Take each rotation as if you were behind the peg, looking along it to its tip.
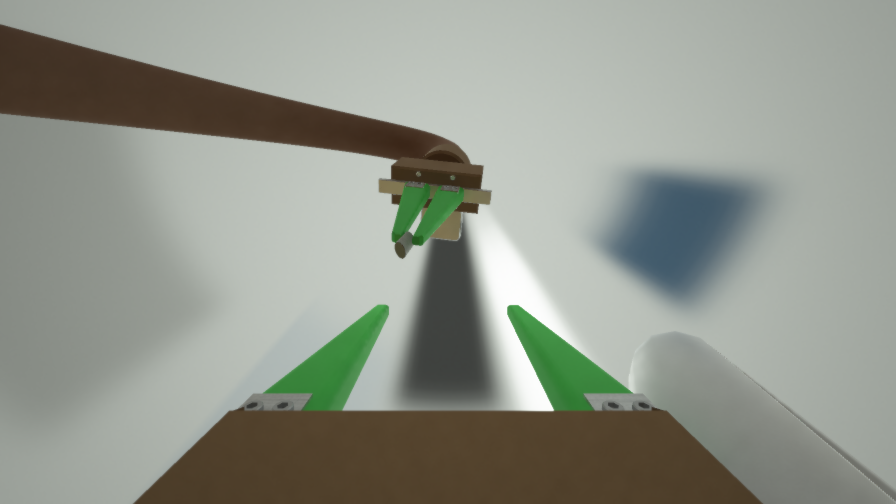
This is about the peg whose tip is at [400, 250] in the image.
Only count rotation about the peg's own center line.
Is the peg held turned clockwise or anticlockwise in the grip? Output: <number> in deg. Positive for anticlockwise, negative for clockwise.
-24

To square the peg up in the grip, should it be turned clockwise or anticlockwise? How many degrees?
Anticlockwise, 24 degrees
